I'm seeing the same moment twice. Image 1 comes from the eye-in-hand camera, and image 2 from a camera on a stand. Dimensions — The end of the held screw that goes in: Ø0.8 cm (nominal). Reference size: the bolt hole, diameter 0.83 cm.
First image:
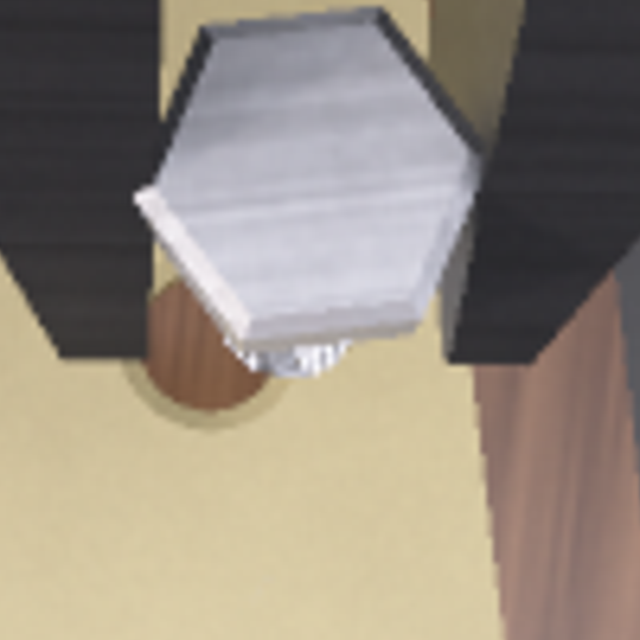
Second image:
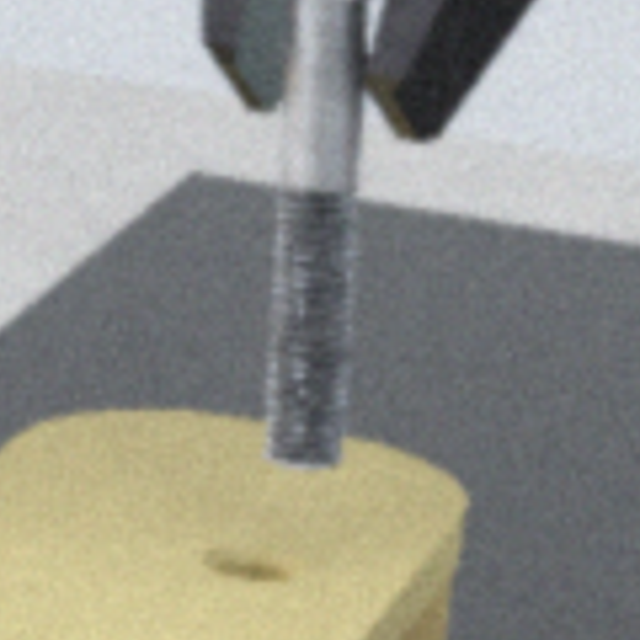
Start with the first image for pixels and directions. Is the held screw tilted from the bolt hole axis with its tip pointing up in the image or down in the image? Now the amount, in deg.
up, 1 deg
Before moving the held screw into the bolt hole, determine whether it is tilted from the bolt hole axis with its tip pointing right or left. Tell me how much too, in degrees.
right, 3 deg
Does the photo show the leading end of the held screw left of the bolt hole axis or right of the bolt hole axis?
right
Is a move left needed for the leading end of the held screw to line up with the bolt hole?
yes
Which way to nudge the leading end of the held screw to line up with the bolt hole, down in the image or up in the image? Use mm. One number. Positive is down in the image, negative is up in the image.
+0.6
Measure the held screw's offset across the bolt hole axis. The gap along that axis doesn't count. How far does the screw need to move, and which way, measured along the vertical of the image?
0.6 mm toward the bottom
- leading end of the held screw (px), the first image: x=288, y=308
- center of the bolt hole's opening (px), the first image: x=209, y=338
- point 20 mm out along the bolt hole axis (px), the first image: x=226, y=300
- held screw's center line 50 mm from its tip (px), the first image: x=309, y=186
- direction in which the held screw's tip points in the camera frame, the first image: [-0.10, -0.05, 0.99]
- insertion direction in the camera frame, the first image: [-0.15, -0.04, 0.99]
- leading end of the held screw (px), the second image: x=303, y=460
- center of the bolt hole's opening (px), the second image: x=253, y=563
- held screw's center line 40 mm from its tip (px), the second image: x=326, y=57
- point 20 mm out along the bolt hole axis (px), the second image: x=273, y=368
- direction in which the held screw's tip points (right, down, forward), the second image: [-0.06, 0.94, 0.32]
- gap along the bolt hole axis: 11.3 mm
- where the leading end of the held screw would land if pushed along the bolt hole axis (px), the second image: x=291, y=569
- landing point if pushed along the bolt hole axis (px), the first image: x=275, y=329
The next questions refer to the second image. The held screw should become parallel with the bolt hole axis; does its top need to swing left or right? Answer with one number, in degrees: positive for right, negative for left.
+3
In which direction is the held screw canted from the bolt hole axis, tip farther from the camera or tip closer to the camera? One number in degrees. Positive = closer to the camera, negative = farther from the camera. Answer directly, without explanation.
0
